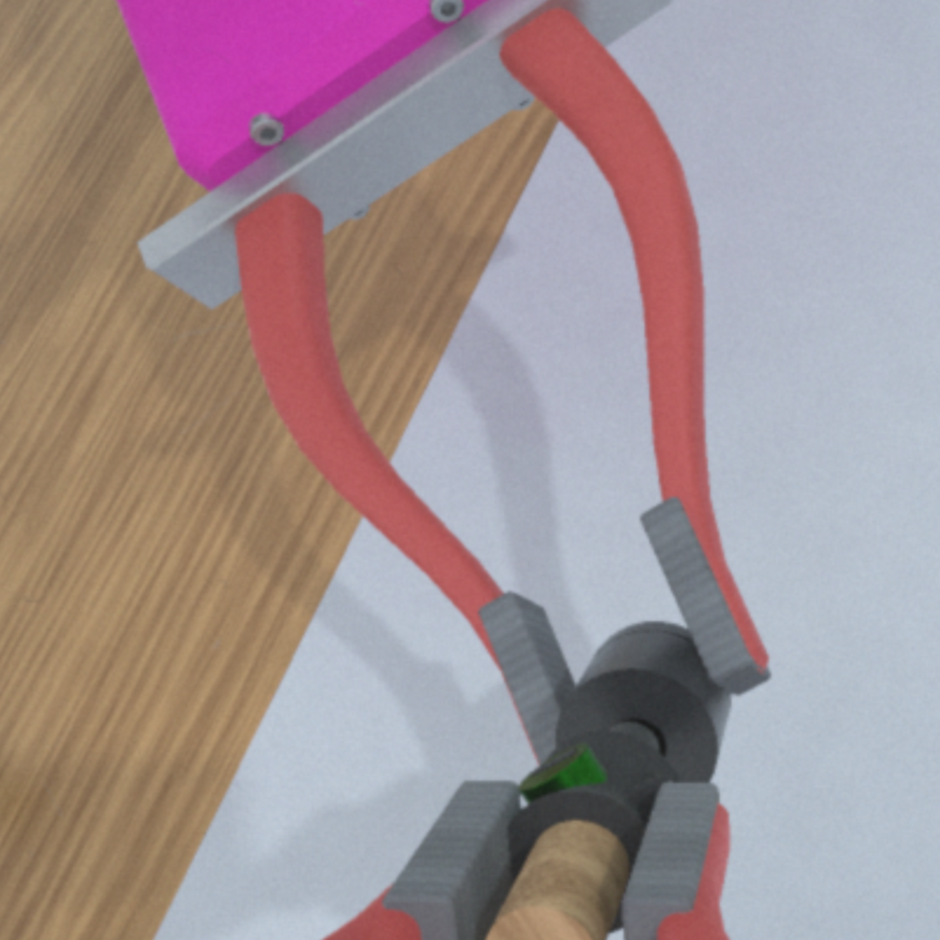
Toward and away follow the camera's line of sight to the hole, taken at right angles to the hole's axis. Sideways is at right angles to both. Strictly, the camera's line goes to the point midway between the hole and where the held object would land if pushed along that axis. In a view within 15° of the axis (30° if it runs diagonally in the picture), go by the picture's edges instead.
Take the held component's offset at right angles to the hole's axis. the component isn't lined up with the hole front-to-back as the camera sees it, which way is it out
forward, toward the camera
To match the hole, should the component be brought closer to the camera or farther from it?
Farther
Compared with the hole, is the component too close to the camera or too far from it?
Too close
